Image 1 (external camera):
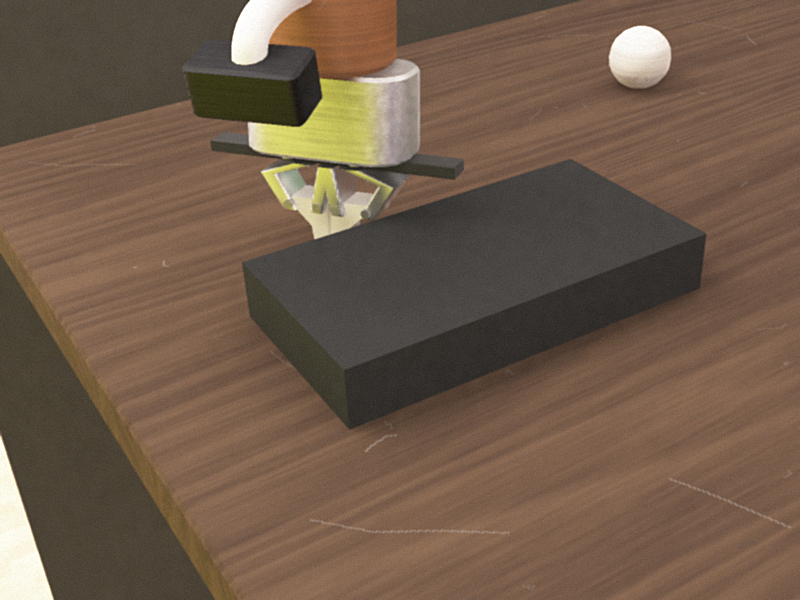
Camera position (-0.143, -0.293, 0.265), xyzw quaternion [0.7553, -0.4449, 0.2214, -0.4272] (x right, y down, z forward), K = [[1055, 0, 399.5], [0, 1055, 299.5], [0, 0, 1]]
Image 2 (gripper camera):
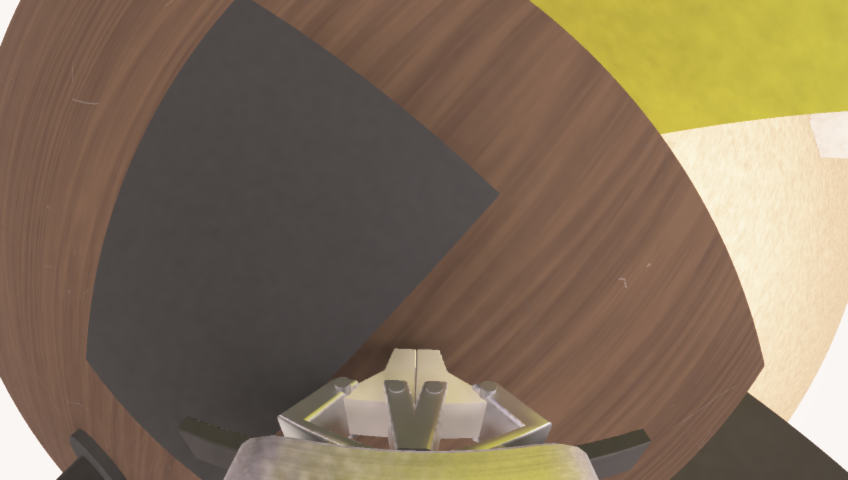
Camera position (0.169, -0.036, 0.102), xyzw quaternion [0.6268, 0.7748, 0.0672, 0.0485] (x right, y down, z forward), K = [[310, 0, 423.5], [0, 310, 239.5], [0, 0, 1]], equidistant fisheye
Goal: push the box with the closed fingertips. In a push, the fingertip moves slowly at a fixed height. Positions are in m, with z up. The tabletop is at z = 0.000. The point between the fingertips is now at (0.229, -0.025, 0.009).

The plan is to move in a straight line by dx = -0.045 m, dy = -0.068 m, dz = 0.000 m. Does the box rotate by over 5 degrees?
Yes.
